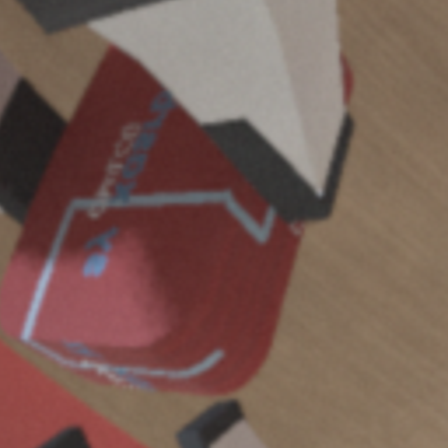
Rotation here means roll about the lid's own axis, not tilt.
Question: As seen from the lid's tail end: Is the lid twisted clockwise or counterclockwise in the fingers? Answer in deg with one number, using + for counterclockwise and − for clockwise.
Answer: -3
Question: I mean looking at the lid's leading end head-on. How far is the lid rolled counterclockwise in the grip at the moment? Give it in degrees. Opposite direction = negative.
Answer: 3
